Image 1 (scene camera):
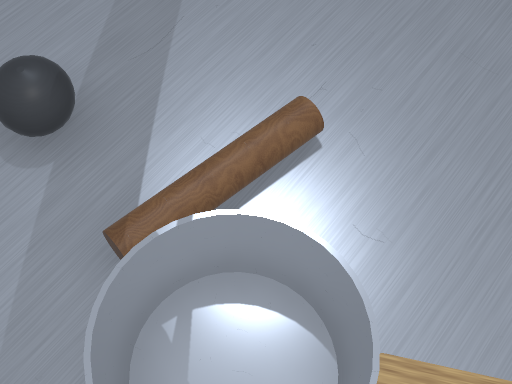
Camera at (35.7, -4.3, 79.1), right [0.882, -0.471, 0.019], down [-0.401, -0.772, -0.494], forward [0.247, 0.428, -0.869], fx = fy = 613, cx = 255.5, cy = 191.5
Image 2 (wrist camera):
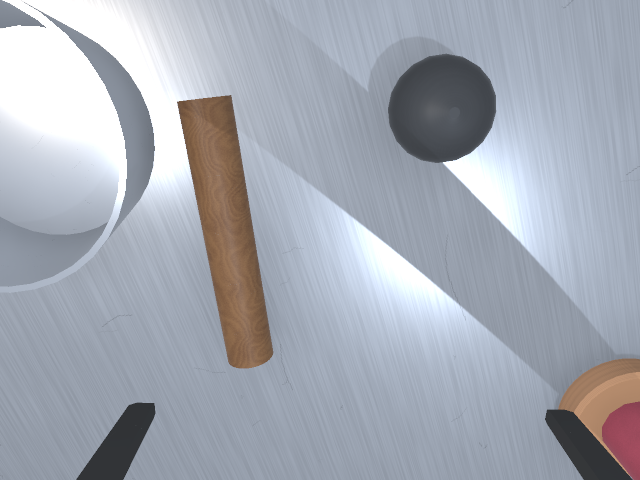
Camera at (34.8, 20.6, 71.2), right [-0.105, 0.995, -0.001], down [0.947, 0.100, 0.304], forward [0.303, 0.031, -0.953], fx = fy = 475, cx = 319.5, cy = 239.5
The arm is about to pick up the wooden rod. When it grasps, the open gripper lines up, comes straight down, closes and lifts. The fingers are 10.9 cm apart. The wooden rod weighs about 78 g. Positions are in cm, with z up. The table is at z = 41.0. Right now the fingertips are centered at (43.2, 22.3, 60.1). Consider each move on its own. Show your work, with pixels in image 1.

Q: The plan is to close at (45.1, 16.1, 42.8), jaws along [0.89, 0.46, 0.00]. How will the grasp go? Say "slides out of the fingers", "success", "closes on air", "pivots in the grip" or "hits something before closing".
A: Open fingertips: (178, 226) and (270, 116)
Their height above the table: 1.8 cm
Way in: a finger hits the wooden rod at (175, 219).
Answer: hits something before closing

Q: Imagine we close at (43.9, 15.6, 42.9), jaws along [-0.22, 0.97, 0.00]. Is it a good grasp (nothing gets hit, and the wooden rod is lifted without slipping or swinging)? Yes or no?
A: Open fingertips: (166, 129) and (267, 234)
Their height above the table: 1.9 cm
Way in: clear.
The fingers overlap it by 1.2 cm from their tips.
Width at the pads: 2.9 cm
Once gripped, the pads press on it about 15° from head-on.
Weight: about 78 g
Center of mass: (219, 177), 0.5 cm horizontally from the middle of where it's gripped
The pads can hold that.
Answer: Yes

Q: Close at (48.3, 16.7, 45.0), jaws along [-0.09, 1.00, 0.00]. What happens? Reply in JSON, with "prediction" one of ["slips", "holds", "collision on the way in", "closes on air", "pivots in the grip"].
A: Open fingertips: (222, 74) and (310, 185)
Their height above the table: 4.0 cm
Way in: clear.
Between the pads: nothing. They close 0.9 cm short of it.
Answer: {"prediction": "closes on air"}

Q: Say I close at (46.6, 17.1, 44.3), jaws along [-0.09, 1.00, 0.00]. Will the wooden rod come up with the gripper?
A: Open fingertips: (199, 84) and (284, 195)
Their height above the table: 3.3 cm
Way in: clear.
Between the pads: nothing. They close 0.2 cm short of it.
Answer: No

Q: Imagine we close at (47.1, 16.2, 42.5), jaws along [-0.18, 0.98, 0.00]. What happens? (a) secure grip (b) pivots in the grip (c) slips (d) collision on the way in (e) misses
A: Open fingertips: (205, 109) and (301, 212)
Their height above the table: 1.5 cm
Way in: clear.
The fingers overlap it by 1.6 cm from their tips.
Width at the pads: 3.0 cm
Once gripped, the pads press on it head-on.
Weight: about 78 g
Center of mass: (219, 177), 2.8 cm horizontally from the middle of where it's gripped
The pads can hold that.
Answer: a
